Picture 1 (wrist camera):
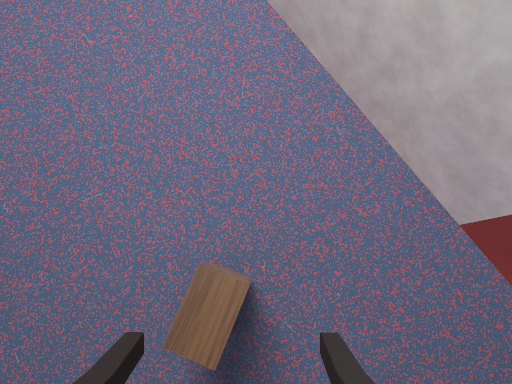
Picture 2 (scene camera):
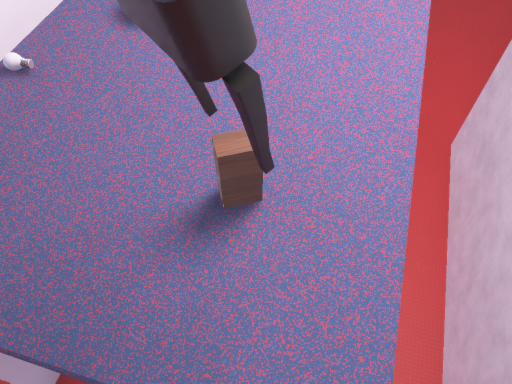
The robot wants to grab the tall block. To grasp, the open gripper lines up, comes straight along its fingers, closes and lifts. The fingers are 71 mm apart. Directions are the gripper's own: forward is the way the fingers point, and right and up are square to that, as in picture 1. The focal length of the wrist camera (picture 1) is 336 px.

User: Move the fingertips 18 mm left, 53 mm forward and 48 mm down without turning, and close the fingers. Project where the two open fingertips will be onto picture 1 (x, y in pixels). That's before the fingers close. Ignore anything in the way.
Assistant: [143, 379] and [269, 379]

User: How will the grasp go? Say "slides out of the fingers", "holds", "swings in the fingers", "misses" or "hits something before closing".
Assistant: misses

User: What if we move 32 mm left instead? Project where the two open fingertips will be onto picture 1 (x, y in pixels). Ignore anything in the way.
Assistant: [65, 343] and [241, 343]

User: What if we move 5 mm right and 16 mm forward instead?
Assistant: [166, 325] and [323, 325]

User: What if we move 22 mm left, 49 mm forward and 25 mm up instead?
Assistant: [132, 253] and [262, 253]

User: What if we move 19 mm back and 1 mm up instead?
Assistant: [125, 368] and [330, 369]

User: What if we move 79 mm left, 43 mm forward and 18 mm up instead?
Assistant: [22, 269] and [156, 269]

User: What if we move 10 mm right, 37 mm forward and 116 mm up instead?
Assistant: [185, 78] and [328, 77]
